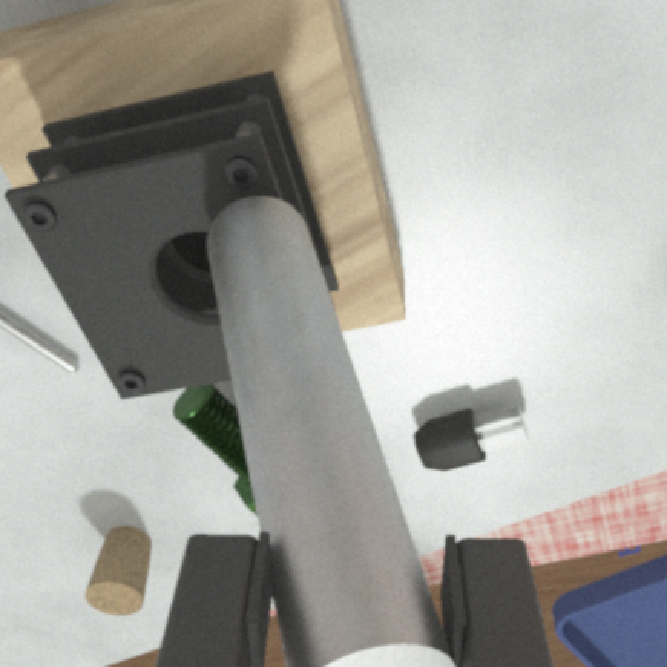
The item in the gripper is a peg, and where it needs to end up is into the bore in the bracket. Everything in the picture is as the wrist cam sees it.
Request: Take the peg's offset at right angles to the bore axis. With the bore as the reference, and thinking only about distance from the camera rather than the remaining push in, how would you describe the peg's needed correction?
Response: Further from the camera
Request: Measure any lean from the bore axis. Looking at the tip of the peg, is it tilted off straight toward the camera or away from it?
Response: Away
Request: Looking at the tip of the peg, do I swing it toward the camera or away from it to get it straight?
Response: Toward
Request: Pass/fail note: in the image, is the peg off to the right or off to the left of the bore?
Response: Off to the right
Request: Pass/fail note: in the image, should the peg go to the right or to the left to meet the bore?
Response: To the left
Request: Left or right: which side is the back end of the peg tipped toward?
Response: Right
